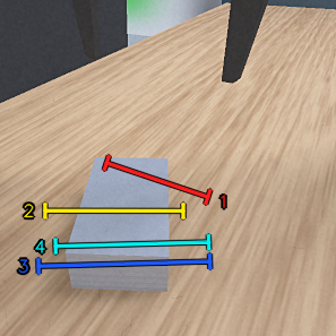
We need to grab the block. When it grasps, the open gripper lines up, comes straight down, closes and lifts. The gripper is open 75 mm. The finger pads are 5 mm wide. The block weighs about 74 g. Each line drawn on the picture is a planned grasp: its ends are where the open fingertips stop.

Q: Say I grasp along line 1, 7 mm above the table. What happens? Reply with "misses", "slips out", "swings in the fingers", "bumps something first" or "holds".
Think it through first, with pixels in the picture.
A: Open fingertips: (106, 162) and (207, 196)
Way in: clear.
The fingers overlap it by 16 mm from their tips.
They meet a corner or a slope.
That's too steep for friction to hold.
Answer: slips out
